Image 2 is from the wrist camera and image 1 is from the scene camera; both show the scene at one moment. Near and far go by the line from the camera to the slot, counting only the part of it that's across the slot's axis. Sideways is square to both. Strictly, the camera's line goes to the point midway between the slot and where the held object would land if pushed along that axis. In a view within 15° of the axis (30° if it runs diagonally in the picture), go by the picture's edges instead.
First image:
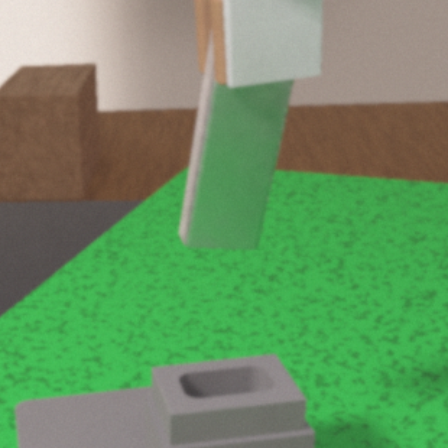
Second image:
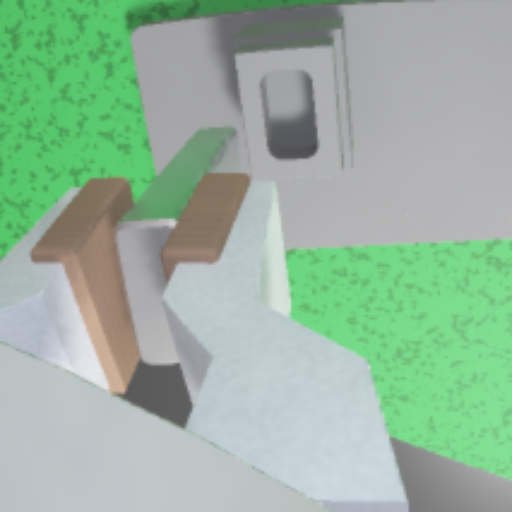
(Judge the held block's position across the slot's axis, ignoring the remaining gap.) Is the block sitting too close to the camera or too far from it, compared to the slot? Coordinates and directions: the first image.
Too far
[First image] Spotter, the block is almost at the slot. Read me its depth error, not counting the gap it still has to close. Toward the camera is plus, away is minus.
-9.8 mm
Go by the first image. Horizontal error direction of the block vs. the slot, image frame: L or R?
L
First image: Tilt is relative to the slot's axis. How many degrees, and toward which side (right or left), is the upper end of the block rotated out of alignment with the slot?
8.8° to the right
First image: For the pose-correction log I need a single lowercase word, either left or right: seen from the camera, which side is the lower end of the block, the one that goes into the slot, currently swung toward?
left
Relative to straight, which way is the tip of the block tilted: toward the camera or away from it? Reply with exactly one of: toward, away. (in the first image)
away
